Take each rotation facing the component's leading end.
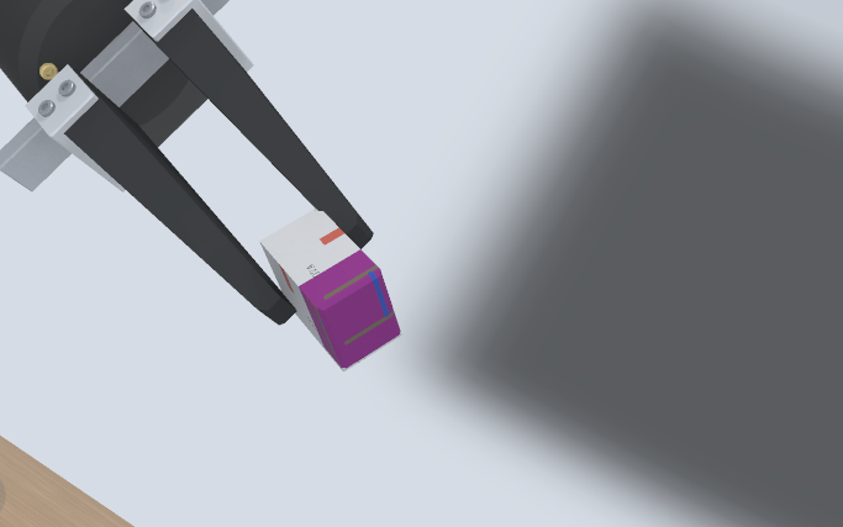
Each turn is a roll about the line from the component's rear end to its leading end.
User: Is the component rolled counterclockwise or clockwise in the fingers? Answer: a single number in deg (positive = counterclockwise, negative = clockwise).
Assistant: -18
